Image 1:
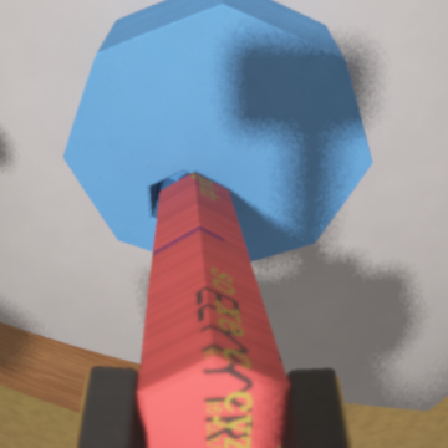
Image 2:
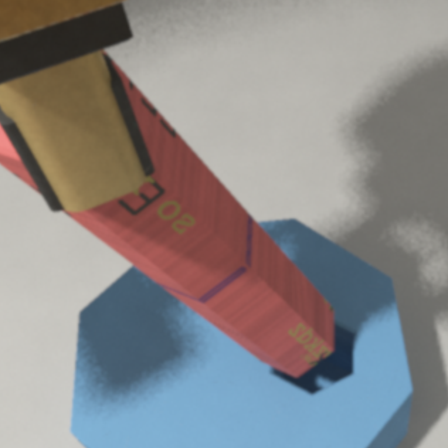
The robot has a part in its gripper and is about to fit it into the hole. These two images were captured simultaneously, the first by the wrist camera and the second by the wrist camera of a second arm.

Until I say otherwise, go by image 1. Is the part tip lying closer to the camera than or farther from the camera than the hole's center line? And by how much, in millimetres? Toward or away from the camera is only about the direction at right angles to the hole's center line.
closer, 3 mm
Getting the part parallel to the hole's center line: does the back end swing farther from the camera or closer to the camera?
farther
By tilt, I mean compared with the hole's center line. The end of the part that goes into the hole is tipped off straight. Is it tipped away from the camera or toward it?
away
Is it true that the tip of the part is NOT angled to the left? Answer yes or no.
no
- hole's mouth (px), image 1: [184, 204]
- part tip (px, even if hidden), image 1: [194, 208]
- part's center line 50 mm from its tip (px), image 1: [198, 260]
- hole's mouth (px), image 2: [313, 351]
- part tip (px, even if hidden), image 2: [299, 336]
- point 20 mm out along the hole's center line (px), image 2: [310, 322]
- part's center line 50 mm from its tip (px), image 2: [227, 270]
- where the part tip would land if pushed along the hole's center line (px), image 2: [300, 345]
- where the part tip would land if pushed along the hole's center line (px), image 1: [195, 198]
